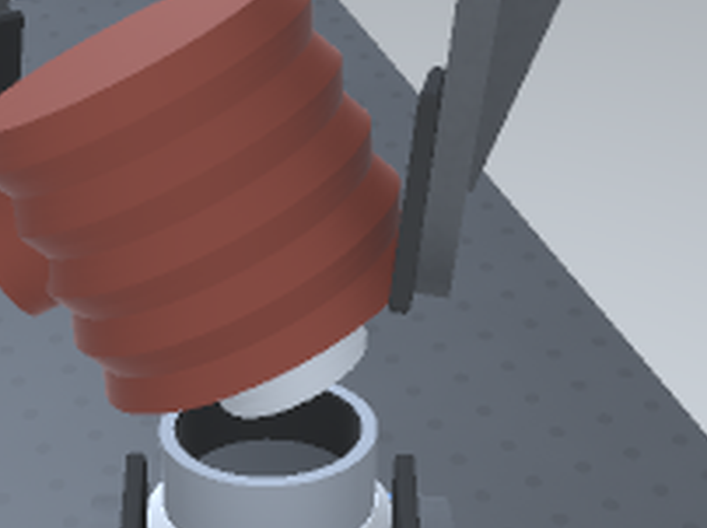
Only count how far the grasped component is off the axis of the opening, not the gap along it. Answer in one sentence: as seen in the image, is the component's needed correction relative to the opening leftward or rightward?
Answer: Its needed correction is leftward.

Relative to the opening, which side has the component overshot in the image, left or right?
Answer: Right

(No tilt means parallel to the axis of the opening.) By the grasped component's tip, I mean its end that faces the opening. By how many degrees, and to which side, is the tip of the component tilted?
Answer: 26° to the right

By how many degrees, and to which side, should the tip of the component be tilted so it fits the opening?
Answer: 26° to the left

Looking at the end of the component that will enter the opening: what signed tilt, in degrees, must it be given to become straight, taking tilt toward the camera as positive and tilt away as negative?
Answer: -6°

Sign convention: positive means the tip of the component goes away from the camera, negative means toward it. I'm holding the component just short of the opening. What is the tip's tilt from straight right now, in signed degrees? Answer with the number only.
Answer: -6
